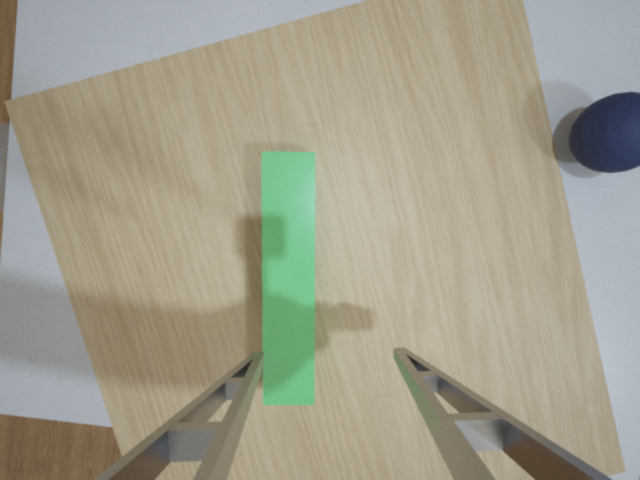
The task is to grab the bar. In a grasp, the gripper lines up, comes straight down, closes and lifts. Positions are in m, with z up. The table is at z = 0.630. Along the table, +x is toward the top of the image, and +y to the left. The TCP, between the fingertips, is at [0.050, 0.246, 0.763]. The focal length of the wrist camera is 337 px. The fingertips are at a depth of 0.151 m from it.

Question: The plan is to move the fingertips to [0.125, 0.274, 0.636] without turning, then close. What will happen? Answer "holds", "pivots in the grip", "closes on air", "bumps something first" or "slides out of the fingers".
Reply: holds
